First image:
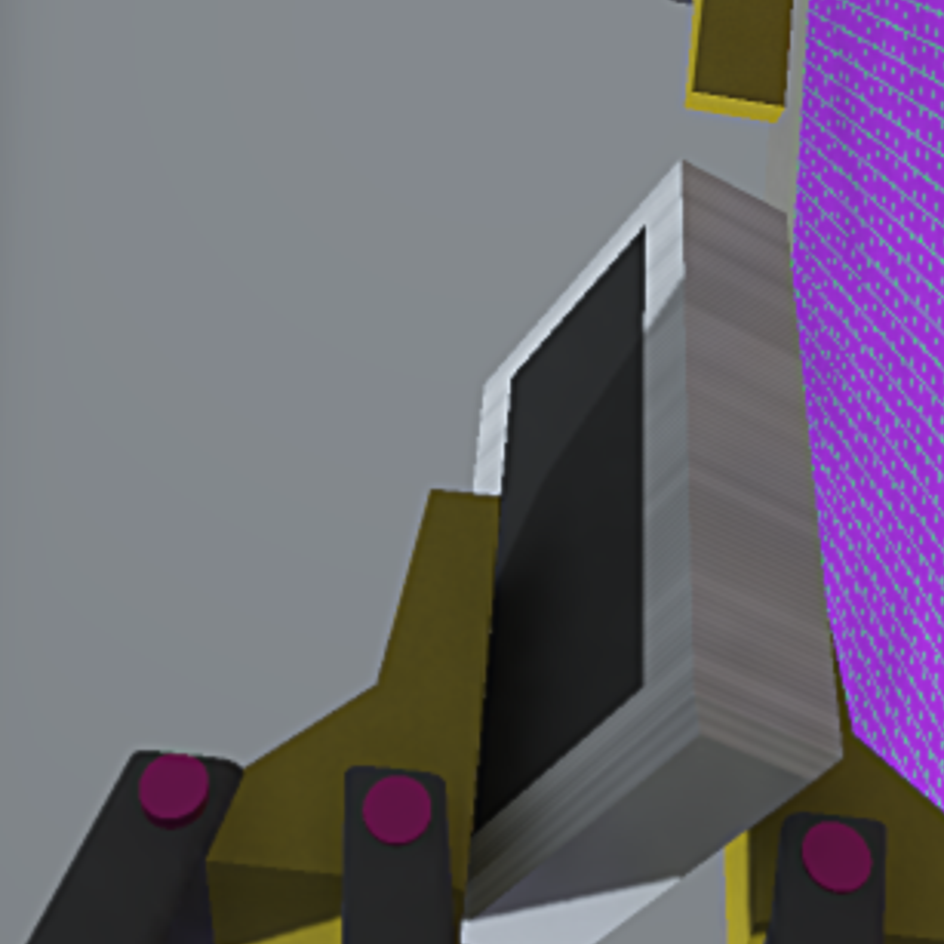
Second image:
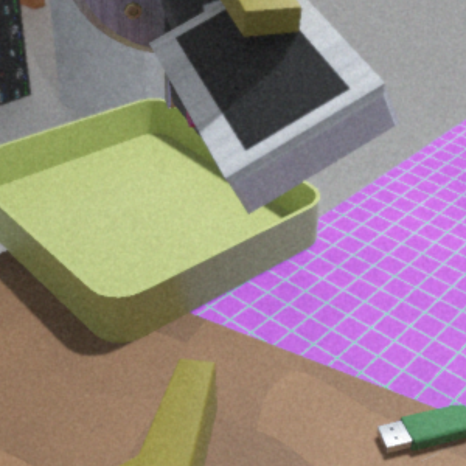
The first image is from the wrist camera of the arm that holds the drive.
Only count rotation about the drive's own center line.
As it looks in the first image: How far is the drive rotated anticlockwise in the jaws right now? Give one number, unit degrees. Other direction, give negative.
-27

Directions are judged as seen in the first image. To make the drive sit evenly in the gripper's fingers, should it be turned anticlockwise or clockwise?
anticlockwise

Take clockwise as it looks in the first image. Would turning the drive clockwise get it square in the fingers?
no
